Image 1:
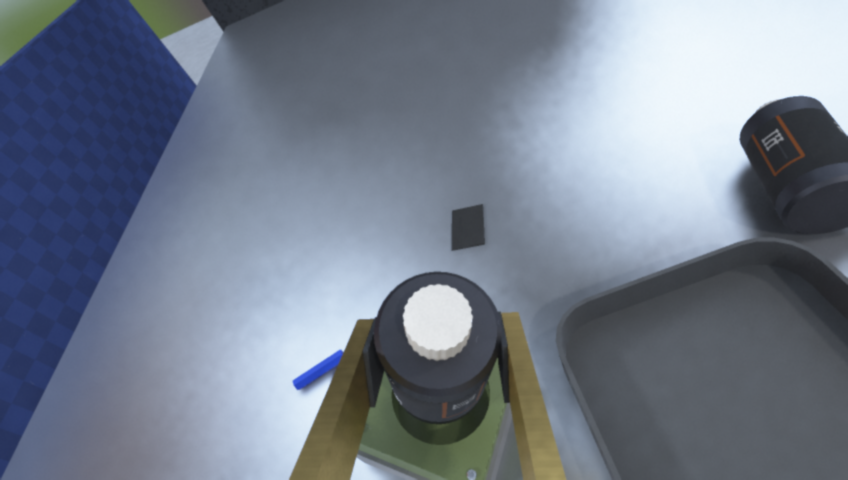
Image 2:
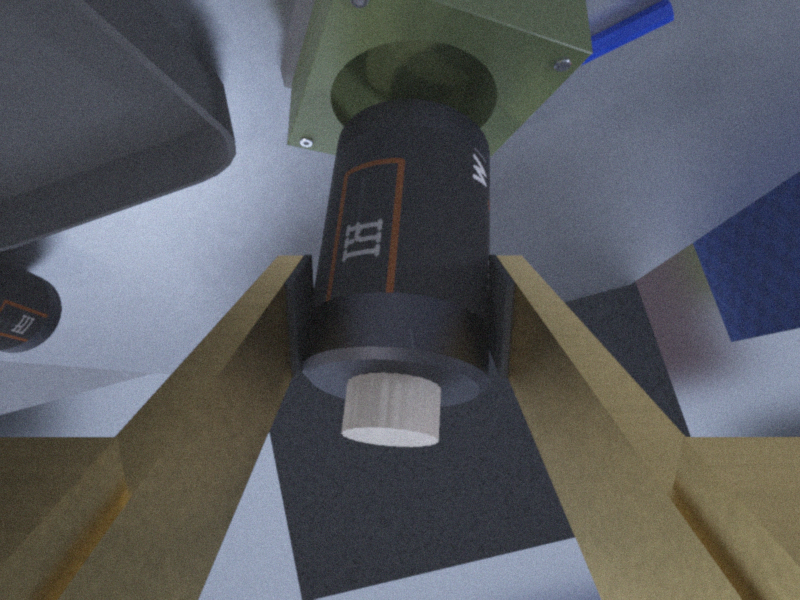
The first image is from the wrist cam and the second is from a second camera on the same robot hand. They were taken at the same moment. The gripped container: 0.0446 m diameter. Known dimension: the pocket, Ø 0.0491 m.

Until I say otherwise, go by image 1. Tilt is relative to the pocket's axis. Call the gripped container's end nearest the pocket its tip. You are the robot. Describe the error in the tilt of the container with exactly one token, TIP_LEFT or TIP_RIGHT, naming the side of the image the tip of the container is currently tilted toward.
TIP_LEFT
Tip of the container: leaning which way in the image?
Left
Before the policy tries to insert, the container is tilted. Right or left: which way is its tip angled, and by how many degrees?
Left, 3 degrees
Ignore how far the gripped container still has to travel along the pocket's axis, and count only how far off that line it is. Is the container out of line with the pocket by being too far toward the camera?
No
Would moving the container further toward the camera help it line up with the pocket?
Yes
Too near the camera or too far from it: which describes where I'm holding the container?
Too far from it.
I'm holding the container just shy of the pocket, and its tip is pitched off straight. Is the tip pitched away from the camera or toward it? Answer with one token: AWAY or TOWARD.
AWAY
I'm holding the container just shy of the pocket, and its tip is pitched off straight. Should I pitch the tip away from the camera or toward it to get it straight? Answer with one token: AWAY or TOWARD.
TOWARD
